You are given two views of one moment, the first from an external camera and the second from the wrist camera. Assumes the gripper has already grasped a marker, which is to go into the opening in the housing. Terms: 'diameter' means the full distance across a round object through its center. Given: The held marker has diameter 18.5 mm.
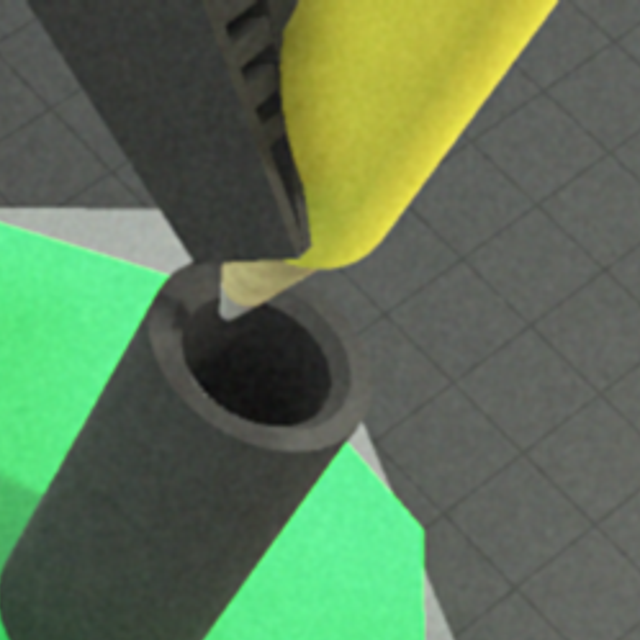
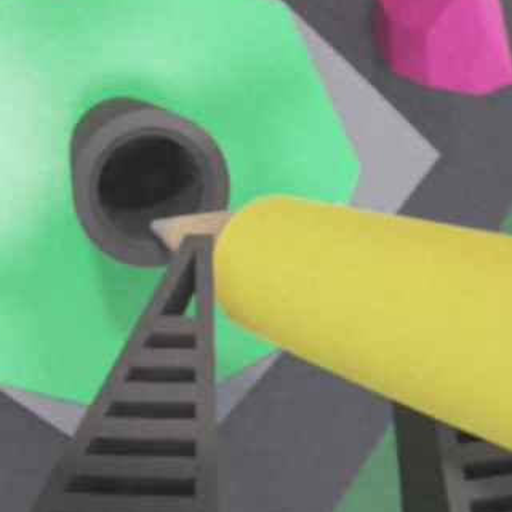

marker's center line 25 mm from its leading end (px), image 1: (284, 222)
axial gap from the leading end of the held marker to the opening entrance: 2.1 mm
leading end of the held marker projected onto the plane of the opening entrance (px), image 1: (221, 323)

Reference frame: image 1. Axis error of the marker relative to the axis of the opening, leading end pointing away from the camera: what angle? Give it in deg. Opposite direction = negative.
18.7

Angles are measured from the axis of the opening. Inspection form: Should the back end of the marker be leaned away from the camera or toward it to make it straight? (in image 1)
The back end should be leaned 18.7° away from the camera.
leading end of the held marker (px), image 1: (227, 312)
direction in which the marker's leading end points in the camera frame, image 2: [-0.51, -0.06, 0.86]

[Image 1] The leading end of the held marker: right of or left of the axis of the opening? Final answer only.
left

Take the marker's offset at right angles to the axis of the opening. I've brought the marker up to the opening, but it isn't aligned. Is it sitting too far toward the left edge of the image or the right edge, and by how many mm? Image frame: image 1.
The left edge, 5.9 mm
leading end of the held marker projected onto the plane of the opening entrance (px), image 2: (154, 223)
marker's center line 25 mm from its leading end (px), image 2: (234, 252)
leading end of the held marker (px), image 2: (156, 225)
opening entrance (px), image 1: (263, 352)
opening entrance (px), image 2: (152, 190)
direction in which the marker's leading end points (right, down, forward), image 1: [-0.35, 0.26, 0.90]
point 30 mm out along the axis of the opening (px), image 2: (181, 228)
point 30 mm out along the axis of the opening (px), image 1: (369, 184)

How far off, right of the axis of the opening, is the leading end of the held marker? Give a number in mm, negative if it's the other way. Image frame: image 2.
0.3
